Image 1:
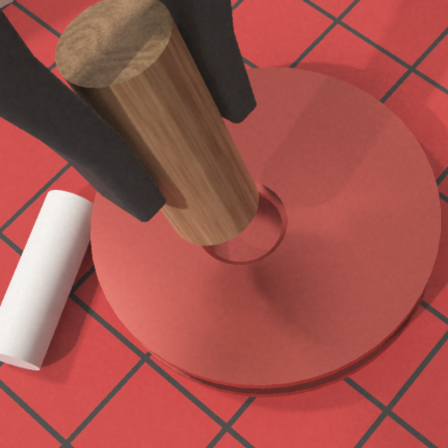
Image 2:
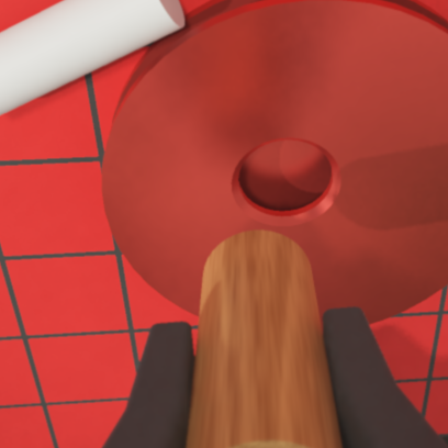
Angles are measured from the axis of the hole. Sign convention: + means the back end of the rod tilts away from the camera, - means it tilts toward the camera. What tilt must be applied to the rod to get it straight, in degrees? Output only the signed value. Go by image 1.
-9.7
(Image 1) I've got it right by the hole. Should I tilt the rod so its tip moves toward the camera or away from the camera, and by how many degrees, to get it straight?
Tip away from the camera, 9.7°
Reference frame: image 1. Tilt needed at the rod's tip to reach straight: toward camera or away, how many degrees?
Away, 9.7°
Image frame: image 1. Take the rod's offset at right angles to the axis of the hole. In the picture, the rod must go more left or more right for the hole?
More right
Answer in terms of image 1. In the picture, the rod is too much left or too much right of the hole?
Too much left
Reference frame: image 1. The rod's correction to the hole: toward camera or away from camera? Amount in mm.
Away from camera, 8 mm.
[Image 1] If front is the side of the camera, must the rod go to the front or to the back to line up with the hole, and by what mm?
To the back, 8 mm.
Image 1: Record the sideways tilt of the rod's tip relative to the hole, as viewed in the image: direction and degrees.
Right, 7.2°
